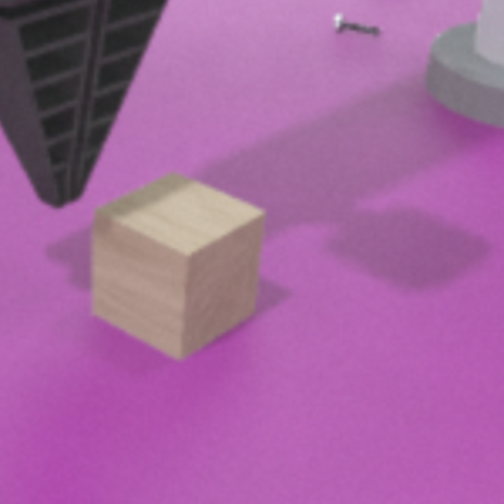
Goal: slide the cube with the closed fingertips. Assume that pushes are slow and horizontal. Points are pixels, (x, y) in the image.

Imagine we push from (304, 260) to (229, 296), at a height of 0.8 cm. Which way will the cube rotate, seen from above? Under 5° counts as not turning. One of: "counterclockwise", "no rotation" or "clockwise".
clockwise
